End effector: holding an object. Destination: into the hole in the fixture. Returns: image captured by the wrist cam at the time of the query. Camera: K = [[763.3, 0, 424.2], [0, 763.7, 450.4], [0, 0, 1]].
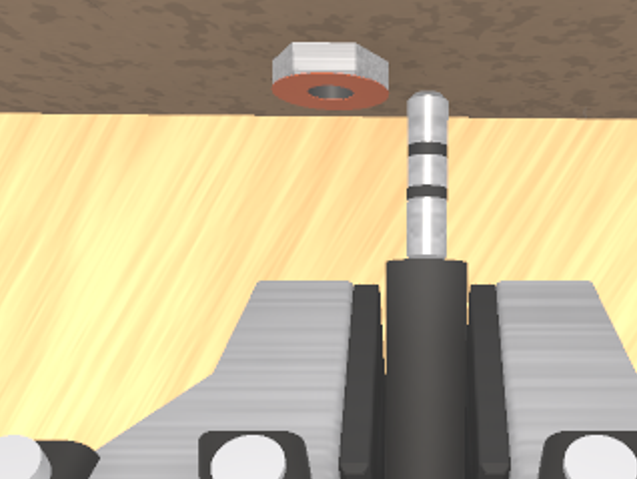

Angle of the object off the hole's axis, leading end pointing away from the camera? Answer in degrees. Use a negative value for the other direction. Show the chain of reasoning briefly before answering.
If it were straight, the object would be seen about 73° from end-on
It's seen about 73° from end-on
Its tail end leans 73 - 73 = 0°
Final answer: 0
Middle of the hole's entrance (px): [330, 92]
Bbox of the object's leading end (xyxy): [413, 90, 442, 99]
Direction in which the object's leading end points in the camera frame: [0.01, -0.99, -0.14]
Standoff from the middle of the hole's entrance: 0.2 mm
